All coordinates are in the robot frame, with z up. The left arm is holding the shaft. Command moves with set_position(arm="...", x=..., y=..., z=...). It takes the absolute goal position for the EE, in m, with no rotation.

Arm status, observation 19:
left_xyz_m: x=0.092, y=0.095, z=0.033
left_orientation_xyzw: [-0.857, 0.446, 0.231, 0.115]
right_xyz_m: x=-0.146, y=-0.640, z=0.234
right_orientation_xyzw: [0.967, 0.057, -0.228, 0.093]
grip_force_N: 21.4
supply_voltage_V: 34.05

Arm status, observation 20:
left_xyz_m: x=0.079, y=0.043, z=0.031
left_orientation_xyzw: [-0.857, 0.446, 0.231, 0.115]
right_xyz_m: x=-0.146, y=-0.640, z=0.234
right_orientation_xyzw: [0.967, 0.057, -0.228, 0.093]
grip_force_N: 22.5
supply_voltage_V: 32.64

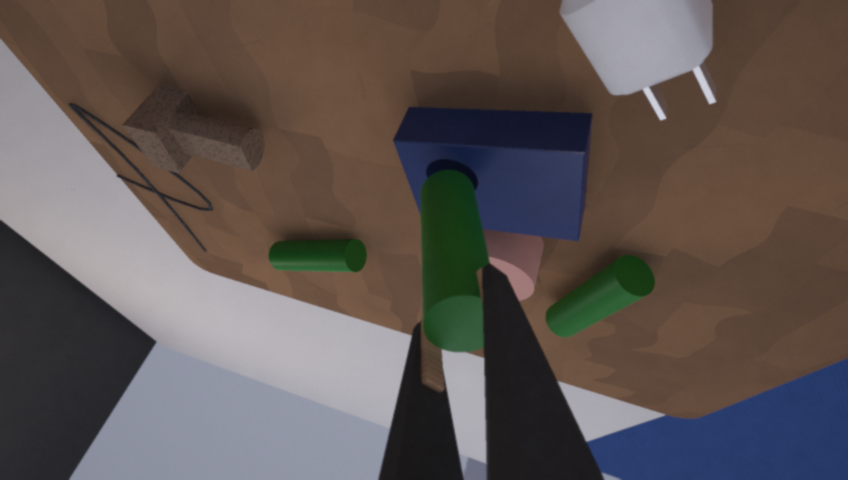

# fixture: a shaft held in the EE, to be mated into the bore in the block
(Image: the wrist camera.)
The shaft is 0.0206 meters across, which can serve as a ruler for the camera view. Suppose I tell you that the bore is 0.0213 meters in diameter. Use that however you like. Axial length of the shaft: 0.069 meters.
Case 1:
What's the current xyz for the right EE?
x=-0.146, y=-0.640, z=0.234
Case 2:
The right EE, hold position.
set_position(arm="right", x=-0.146, y=-0.640, z=0.234)
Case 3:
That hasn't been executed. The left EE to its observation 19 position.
set_position(arm="left", x=0.092, y=0.095, z=0.033)
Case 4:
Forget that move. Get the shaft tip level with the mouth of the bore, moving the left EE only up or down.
set_position(arm="left", x=0.079, y=0.043, z=0.022)
